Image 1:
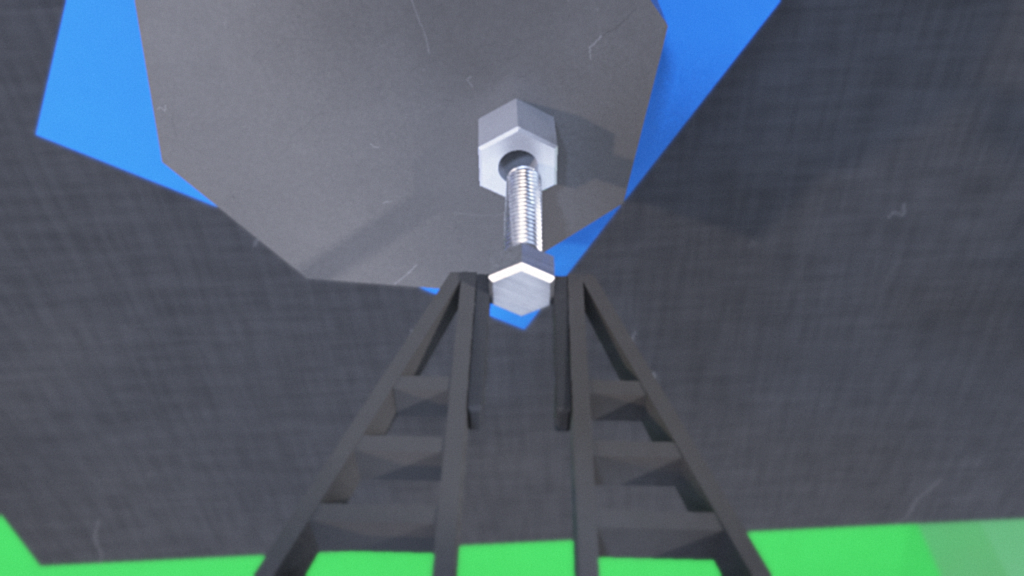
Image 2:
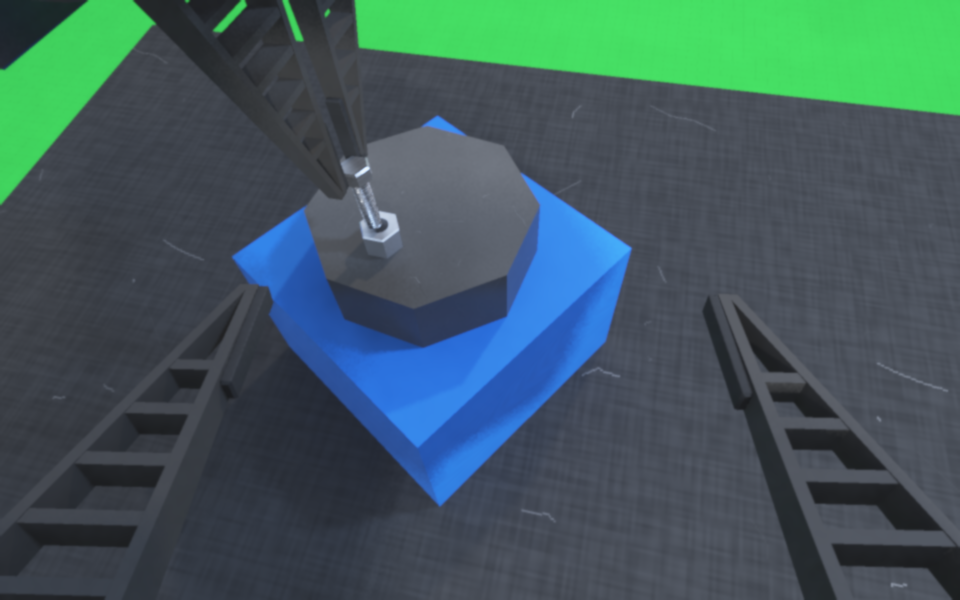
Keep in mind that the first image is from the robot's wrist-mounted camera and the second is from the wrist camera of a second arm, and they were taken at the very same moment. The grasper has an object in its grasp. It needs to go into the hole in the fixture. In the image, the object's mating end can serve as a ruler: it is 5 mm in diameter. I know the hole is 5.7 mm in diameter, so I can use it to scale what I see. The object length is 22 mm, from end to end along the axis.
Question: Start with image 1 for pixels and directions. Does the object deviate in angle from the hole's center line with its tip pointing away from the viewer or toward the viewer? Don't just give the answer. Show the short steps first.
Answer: If it were straight, the object would be seen about 33° from end-on
It's seen about 37° from end-on
Its back end leans 37 - 33 = 4° away from the viewer, so its tip points toward the viewer
Answer: Toward
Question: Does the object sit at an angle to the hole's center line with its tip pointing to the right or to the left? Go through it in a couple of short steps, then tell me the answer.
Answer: Tip at (523, 179)
20 mm back along its center line: (521, 279)
If it were straight, that would be at (529, 270)
The difference has a component of 8.7 px to the left
At about 8.24 px/mm, that's 8.7 / 8.24 = 1.1 mm
Its back end leans asin(1.1 / 20) = 3° that way, so its tip points to the right
Answer: Right
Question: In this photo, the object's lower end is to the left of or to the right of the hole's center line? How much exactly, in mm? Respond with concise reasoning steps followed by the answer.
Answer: Tip at (523, 179), hole at (518, 167)
Gap along the axis ≈ 1.3 mm
Pushed straight in, it lands at (523, 174)
Its miss has a component of 5.1 px to the right
Scale that way ≈ 7.16 px/mm
Offset = 5.1 / 7.16 = 0.7 mm
Answer: 0.7 mm right
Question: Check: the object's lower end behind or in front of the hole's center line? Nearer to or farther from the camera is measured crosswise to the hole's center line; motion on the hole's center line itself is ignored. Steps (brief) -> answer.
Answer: Image 1: tip at (523, 179), hole at (518, 167)
Image 2: tip at (373, 223), hole at (379, 225)
Let g be the gap along the axis, d the offset away from image 1's camera, and s the offset to the right in image 1
s ≈ 0.7 mm
In image 1 it looks 1.6 mm out along the axis: 0.53 g + 0.85 d = 1.6
In image 2 it looks -1.3 mm across the axis (right is positive): -0.87 d - 0.49 s = -1.3
Solving: g = 1.3 mm, d = 1.1 mm
Answer: Behind
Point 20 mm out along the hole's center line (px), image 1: (523, 256)
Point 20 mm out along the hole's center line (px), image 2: (365, 177)
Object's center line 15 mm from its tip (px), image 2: (360, 185)
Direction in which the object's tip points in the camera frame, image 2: [0.10, 0.59, 0.80]
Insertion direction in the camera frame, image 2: [0.04, 0.54, 0.84]
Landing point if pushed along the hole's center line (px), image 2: (374, 226)
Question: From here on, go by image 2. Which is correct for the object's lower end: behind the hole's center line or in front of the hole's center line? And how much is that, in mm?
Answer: 0.1 mm in front
